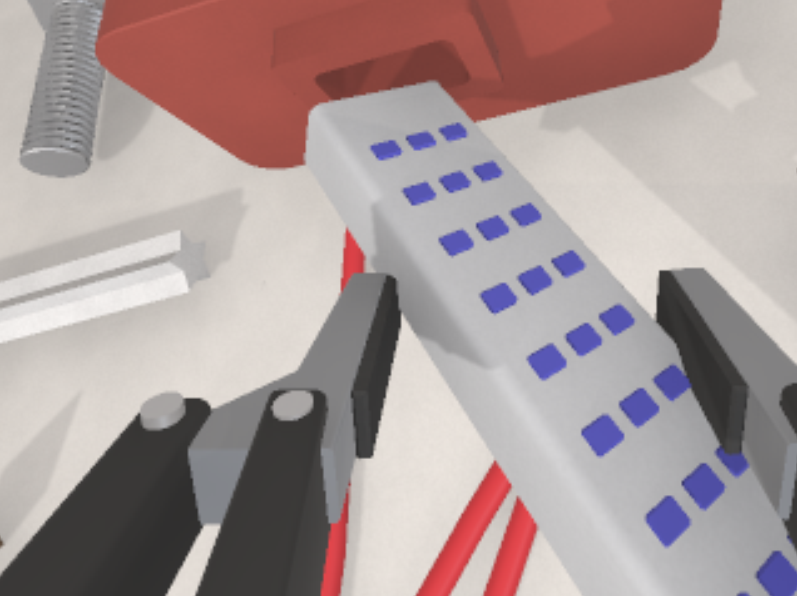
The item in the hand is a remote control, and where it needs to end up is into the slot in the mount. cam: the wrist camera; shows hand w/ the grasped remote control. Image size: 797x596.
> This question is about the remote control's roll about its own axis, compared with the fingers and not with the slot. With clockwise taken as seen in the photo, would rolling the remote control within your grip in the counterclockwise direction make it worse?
No

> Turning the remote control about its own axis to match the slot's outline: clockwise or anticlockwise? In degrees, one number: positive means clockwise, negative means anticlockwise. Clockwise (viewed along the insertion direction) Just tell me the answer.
-37

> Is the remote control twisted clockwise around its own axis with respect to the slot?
Yes

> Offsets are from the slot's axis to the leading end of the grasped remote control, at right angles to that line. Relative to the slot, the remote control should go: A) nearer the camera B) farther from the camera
A

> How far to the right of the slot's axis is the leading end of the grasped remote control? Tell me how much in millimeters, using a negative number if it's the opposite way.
-5

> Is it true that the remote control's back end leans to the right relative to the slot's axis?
Yes

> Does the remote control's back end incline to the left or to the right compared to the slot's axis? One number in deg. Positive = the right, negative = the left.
27

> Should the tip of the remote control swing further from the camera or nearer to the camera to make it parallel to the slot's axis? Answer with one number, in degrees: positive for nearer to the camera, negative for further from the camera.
13

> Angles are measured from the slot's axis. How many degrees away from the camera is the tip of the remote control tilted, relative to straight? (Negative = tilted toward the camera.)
13°
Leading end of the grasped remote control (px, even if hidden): (373, 120)
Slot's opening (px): (394, 79)
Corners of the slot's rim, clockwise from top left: (309, 76), (450, 37), (473, 81), (346, 115)
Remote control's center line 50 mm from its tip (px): (508, 296)
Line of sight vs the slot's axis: 55°
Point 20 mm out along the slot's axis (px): (399, 158)
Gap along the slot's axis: 9 mm
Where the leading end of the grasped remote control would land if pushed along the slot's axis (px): (371, 86)
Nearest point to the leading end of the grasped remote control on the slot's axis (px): (396, 114)
